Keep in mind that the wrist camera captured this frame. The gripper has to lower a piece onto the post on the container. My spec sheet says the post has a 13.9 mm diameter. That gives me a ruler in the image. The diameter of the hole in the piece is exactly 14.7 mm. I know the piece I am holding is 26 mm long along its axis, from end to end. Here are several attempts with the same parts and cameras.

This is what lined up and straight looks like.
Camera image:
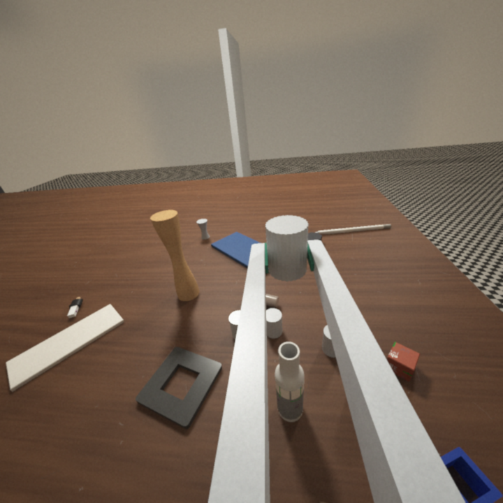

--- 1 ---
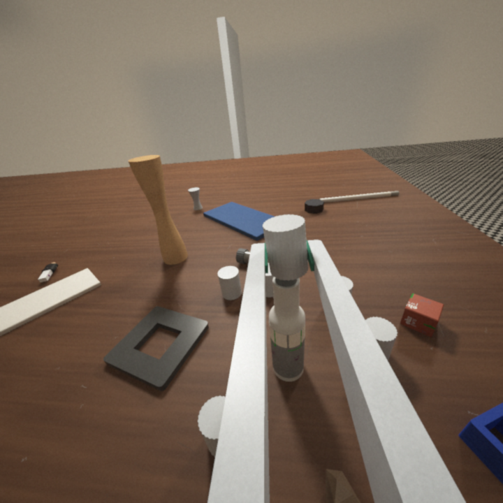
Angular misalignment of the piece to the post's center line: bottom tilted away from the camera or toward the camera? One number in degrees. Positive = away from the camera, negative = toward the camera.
-3

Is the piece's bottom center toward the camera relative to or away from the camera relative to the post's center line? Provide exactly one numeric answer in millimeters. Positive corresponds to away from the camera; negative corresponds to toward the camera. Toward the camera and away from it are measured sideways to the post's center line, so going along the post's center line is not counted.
1.6

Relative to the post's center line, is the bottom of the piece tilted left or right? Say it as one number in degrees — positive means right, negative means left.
5

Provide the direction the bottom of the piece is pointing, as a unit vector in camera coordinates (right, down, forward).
[0.17, 0.86, 0.47]

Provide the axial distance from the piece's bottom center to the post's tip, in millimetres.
5.7

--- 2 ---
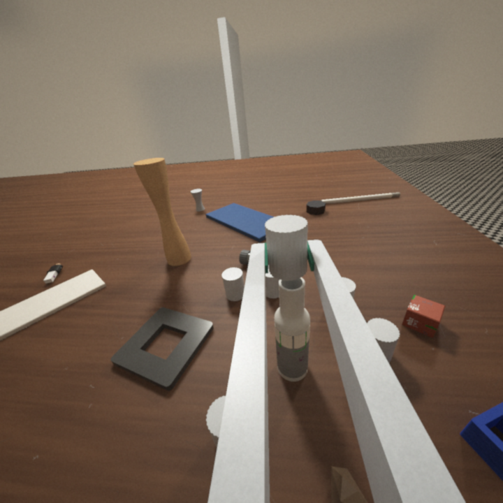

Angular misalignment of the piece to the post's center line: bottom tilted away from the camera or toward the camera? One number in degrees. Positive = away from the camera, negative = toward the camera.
-2

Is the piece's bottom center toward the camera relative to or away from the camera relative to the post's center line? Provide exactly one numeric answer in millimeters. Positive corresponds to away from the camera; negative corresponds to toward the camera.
-0.4

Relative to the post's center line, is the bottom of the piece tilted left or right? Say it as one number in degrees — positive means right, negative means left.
1

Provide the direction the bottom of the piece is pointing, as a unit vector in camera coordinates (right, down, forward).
[0.11, 0.86, 0.50]

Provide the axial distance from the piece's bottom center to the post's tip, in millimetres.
8.9

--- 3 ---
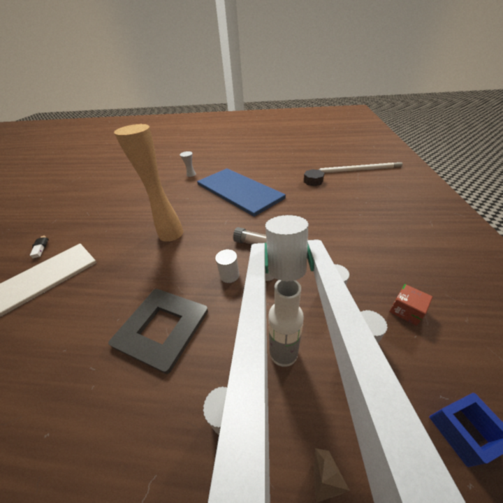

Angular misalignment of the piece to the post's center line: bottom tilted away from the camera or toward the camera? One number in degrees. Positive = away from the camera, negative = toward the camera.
-10

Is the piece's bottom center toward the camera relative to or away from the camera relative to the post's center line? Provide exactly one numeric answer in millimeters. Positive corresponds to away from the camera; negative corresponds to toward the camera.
4.4

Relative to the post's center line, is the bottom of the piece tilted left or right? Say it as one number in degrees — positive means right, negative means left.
4

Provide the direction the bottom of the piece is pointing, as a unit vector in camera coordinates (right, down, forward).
[0.10, 0.84, 0.53]

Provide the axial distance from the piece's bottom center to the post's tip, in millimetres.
9.2

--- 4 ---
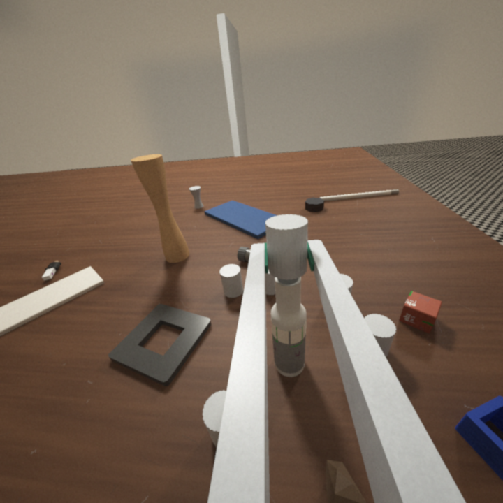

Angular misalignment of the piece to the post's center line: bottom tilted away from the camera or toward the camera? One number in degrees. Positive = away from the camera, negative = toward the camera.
-5

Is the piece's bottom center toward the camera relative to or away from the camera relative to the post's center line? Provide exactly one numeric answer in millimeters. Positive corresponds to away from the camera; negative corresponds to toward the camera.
-2.0

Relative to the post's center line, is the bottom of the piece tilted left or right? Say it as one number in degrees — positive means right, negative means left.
0

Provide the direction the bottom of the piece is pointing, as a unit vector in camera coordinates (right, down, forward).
[0.09, 0.89, 0.46]

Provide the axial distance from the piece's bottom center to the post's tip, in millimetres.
7.2

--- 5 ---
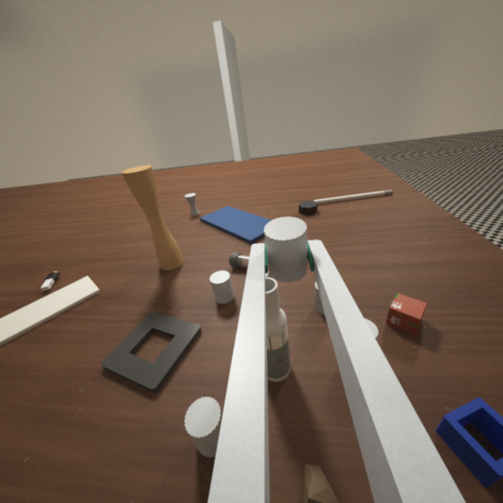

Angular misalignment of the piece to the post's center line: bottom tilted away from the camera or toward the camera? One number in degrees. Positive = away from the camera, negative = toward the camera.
6

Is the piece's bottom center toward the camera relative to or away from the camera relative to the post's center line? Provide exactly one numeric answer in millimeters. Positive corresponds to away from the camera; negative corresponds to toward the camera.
-0.3

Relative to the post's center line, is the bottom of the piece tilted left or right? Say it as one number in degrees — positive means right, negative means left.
1

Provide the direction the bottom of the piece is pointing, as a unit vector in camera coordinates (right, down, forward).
[0.15, 0.78, 0.61]

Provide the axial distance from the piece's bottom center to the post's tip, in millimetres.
9.4

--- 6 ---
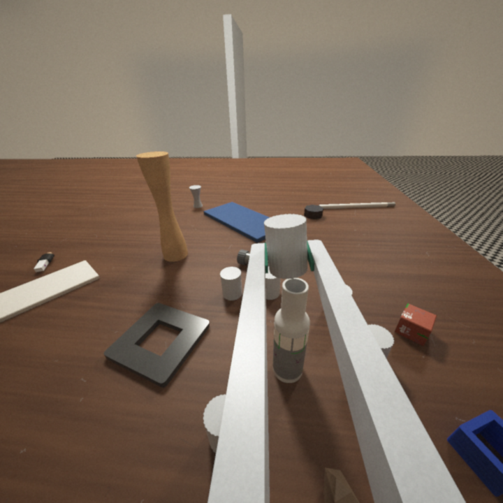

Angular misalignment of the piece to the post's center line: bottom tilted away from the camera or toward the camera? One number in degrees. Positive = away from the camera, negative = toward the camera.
-6

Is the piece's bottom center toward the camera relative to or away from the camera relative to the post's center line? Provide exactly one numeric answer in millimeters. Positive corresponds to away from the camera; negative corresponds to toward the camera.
-2.2

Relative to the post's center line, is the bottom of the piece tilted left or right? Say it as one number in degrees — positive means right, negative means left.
7

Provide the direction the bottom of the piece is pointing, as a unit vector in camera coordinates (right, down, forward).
[0.13, 0.90, 0.43]

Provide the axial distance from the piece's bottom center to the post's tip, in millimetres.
12.1

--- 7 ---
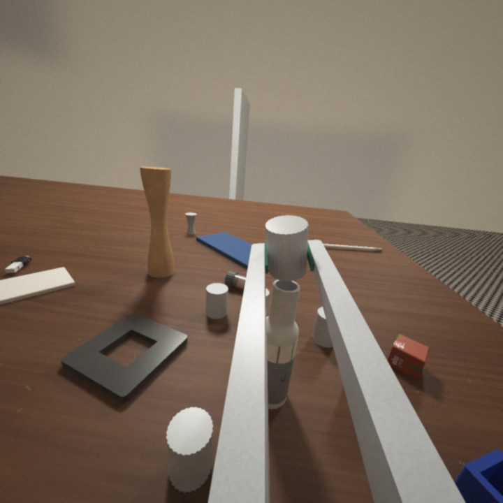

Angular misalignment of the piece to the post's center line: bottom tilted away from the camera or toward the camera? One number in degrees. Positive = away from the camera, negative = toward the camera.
13

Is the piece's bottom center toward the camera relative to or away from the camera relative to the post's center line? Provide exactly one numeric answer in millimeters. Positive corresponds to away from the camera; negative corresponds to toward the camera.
3.1

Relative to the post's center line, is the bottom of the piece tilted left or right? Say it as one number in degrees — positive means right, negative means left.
8

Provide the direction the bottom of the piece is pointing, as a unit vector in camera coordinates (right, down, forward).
[0.10, 0.84, 0.53]

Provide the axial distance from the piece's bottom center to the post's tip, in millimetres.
7.5
